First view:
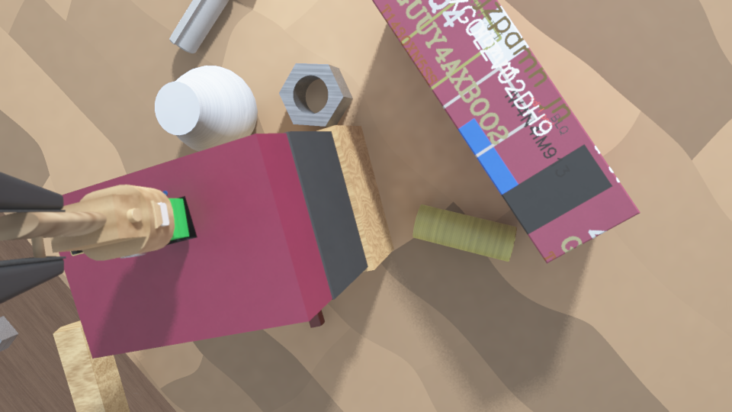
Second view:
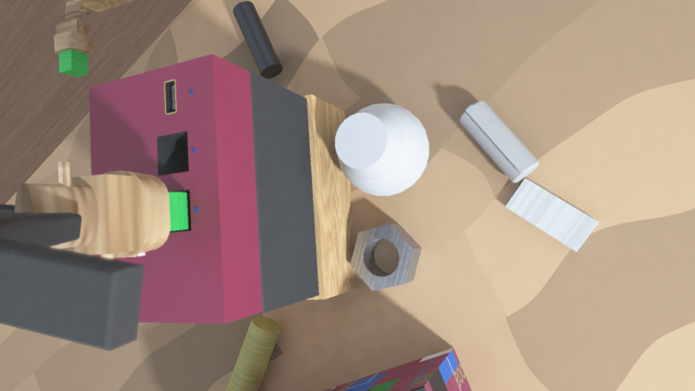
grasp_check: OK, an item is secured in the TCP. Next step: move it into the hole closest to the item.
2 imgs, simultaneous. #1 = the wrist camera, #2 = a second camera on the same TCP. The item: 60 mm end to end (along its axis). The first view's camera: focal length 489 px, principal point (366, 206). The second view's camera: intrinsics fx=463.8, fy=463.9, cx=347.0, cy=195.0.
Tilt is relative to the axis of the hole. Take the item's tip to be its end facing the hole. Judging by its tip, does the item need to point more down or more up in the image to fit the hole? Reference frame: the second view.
down

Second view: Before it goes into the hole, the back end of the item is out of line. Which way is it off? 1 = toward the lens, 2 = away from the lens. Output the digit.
1

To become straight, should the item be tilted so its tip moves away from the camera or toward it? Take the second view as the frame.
It should be tilted so its tip moves toward the camera.

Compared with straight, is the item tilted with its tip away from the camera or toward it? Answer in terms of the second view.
It's tilted with its tip away from the camera.

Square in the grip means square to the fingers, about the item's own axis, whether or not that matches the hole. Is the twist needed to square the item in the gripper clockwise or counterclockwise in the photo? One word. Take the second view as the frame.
clockwise

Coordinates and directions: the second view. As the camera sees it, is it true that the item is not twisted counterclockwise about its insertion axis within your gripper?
No

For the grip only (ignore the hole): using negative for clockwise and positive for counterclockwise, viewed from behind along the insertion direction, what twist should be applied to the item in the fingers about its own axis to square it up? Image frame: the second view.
-10.1°
